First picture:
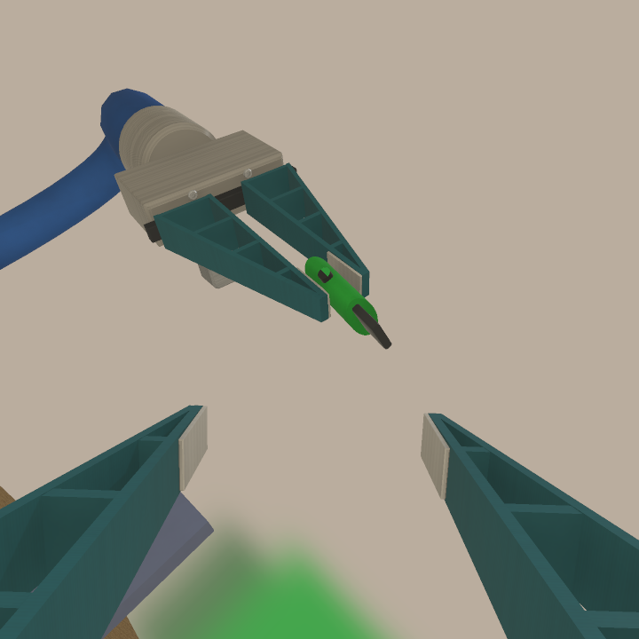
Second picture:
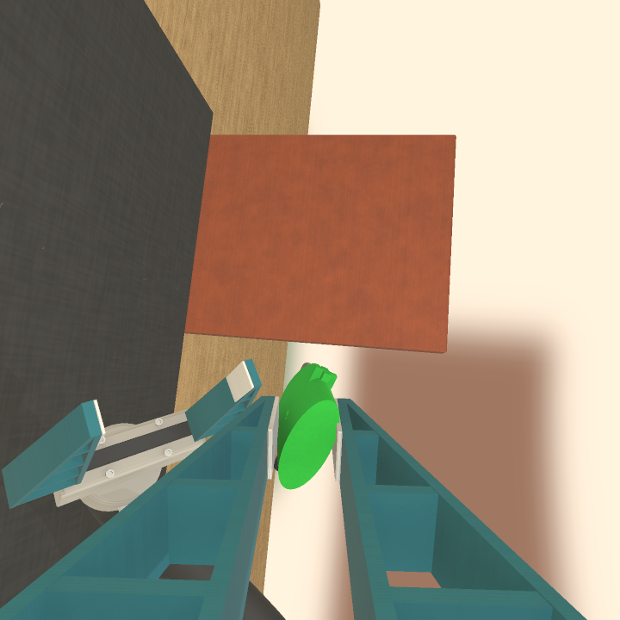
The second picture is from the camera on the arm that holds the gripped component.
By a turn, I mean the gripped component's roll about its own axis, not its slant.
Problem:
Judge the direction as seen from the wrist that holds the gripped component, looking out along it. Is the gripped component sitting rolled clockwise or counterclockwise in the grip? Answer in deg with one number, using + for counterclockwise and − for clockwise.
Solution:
-25

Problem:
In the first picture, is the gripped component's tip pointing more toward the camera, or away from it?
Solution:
Toward

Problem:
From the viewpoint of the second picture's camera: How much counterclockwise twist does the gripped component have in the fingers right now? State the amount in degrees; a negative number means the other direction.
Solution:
-25

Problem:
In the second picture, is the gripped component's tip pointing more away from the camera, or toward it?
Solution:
Away
